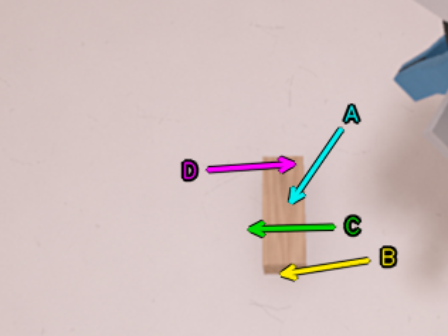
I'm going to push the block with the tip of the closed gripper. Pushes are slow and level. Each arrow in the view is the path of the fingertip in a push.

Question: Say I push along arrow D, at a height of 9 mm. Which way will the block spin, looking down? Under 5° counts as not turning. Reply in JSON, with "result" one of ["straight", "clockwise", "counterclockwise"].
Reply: {"result": "clockwise"}
